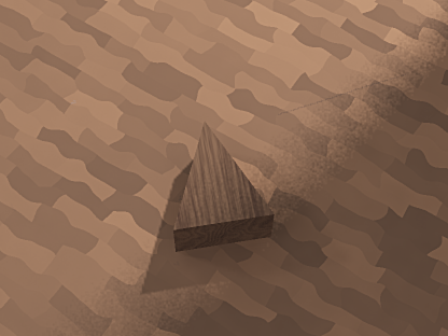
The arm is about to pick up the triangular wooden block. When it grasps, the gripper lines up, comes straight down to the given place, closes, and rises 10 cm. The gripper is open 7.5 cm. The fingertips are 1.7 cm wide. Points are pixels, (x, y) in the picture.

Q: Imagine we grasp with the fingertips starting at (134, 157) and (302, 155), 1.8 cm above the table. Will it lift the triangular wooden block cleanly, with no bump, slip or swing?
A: Yes.
